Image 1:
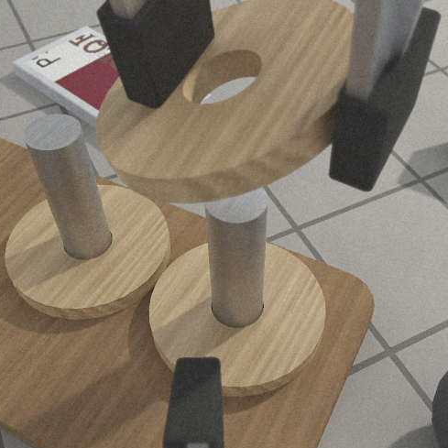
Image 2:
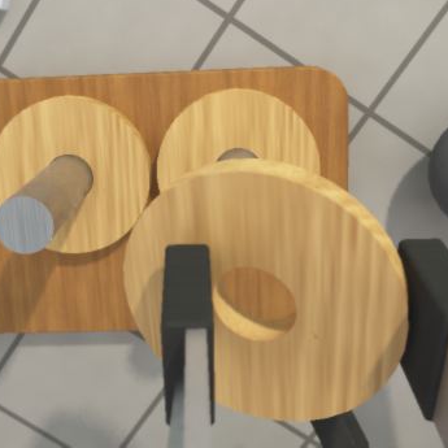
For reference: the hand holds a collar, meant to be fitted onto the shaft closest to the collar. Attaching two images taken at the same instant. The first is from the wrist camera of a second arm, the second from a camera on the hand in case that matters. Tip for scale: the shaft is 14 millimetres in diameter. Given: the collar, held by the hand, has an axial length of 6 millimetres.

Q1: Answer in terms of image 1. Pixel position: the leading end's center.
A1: (233, 102)
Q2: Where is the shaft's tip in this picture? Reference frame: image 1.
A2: (236, 199)
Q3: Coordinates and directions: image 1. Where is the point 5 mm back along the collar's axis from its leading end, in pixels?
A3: (223, 80)
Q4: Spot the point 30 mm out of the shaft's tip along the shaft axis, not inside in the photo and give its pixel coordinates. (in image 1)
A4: (235, 82)
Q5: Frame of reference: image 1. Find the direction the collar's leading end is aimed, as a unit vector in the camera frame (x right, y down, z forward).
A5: [0.34, 0.61, 0.72]
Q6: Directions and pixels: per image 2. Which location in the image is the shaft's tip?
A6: (245, 218)
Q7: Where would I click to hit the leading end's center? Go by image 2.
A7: (261, 285)
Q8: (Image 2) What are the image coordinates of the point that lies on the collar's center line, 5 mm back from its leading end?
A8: (254, 301)
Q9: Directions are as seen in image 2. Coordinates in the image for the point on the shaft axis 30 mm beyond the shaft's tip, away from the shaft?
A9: (255, 276)
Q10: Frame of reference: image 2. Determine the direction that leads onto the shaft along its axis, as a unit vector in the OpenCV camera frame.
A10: [0.04, -0.19, 0.98]
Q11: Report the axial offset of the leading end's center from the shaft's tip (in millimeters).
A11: 27.8
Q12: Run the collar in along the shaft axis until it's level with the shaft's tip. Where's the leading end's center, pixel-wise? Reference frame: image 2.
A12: (251, 230)
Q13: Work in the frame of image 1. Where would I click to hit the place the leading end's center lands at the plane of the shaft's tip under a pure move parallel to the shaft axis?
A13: (235, 209)
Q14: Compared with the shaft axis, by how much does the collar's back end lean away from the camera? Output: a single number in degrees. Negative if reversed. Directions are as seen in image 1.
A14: 1
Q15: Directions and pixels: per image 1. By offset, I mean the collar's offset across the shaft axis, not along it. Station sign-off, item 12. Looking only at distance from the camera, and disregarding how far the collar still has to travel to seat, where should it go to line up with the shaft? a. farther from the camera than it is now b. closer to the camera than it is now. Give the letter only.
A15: a
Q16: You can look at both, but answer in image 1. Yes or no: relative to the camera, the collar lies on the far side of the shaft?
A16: No
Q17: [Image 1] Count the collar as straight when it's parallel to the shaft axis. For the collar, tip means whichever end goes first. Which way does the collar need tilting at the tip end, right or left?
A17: Left
